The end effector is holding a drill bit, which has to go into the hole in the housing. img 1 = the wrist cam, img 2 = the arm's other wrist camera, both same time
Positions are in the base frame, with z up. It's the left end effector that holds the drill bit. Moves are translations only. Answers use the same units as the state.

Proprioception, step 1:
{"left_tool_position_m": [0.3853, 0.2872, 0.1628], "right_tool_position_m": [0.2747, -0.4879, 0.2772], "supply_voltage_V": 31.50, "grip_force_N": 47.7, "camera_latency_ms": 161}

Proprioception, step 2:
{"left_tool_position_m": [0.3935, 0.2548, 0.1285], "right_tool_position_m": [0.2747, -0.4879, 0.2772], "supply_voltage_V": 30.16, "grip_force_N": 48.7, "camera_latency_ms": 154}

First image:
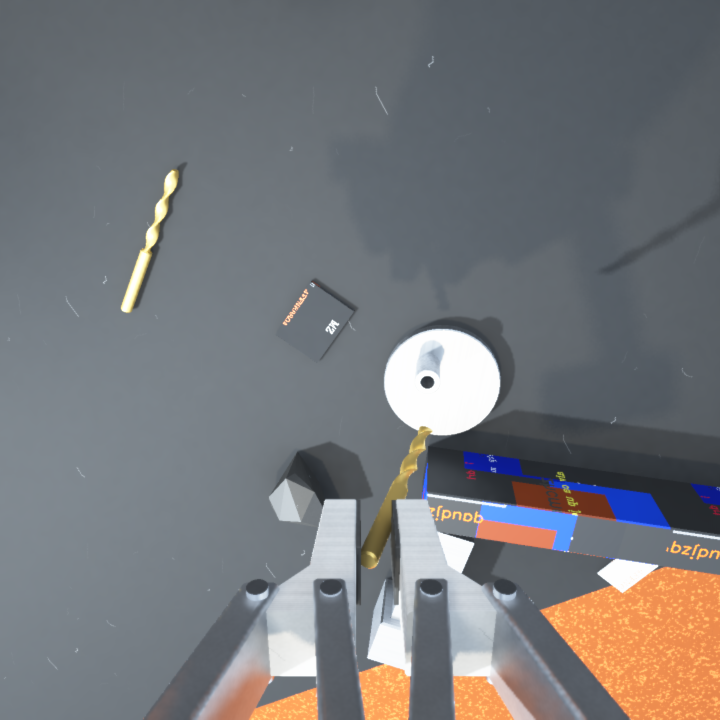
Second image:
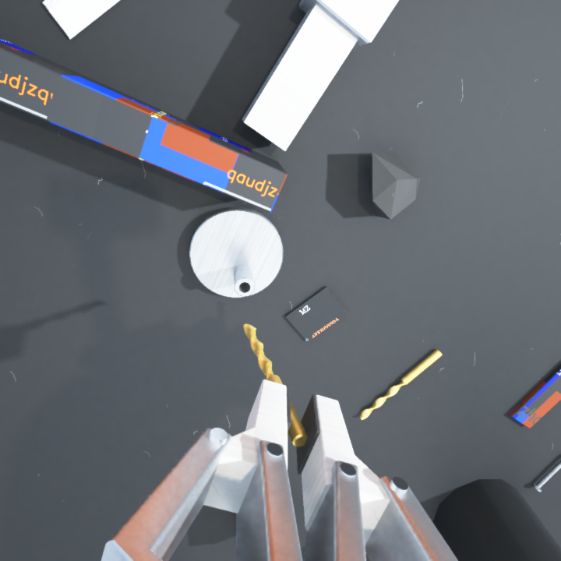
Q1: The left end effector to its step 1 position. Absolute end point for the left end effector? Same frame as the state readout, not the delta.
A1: [0.3853, 0.2872, 0.1628]
